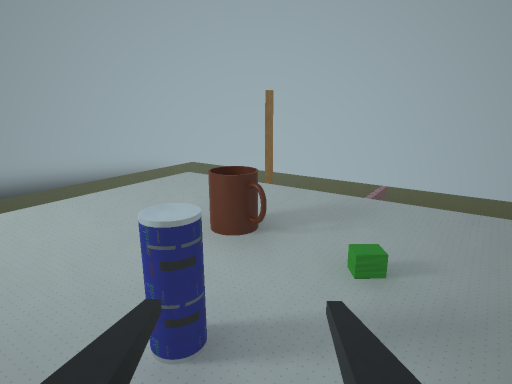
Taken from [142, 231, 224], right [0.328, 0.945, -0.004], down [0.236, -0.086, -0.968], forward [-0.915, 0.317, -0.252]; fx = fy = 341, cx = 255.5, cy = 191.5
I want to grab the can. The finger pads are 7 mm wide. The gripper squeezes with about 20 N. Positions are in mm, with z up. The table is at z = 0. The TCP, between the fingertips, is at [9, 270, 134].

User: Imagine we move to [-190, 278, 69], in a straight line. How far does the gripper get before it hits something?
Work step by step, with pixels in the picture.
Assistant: Path of the gripper's tip: [243, 305] to [194, 256]
Height above the table: 134 mm to 69 mm
After 127 mm, a finger hits the can at [158, 263].
Answer: About 127 mm

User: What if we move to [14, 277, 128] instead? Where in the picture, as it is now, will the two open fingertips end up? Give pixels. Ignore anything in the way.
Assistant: [178, 318] and [344, 321]

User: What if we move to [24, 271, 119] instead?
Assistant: [166, 352] and [342, 355]

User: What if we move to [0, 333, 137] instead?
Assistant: [278, 268] and [420, 270]

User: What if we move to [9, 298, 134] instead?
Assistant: [219, 294] and [376, 295]

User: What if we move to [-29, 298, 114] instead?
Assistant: [206, 291] and [332, 292]

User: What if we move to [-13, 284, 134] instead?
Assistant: [185, 277] and [328, 279]

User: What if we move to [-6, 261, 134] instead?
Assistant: [139, 292] and [293, 293]

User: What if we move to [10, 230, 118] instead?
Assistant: [69, 355] and [243, 358]
